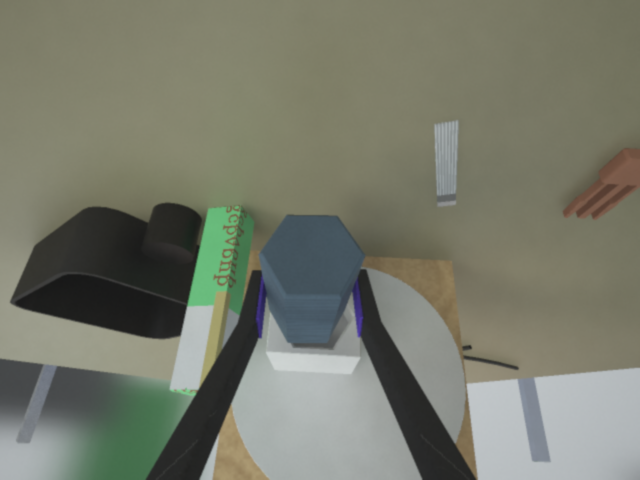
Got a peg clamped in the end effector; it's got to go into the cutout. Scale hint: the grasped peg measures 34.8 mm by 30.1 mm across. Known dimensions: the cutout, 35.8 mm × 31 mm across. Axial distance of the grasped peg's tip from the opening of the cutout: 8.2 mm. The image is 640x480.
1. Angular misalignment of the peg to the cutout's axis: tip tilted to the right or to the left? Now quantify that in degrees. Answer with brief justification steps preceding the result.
Tip at (307, 310)
50 mm back along its center line: (311, 266)
If it were straight, that would be at (305, 266)
The difference has a component of 5.5 px to the right
At about 2.89 px/mm, that's 5.5 / 2.89 = 1.9 mm
Its rear end leans asin(1.9 / 50) = 2° that way, so its tip points to the left
So: left, 2°
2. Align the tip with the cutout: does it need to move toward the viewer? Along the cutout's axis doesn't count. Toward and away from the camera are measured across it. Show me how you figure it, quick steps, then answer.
Tip at (307, 310), cutout at (315, 314)
Gap along the axis ≈ 8.2 mm
Pushed straight in, it lands at (307, 315)
Its miss has a component of 1.5 px toward the viewer
Scale that way ≈ 2.03 px/mm
Offset = 1.5 / 2.03 = 0.7 mm
So: no
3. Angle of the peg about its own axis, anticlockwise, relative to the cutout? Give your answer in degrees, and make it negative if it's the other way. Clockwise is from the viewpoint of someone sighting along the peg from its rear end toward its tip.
+4
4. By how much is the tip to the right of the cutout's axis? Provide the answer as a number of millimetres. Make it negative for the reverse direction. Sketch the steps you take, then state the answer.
Tip at (307, 310), cutout at (315, 314)
Gap along the axis ≈ 8.2 mm
Pushed straight in, it lands at (307, 315)
Its miss has a component of 8.0 px to the left
Scale that way ≈ 2.09 px/mm
Offset = 8.0 / 2.09 = 3.8 mm
So: -3.8
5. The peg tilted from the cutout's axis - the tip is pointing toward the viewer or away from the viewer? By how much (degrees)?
0°
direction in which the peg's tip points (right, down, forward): [-0.06, 0.46, 0.89]
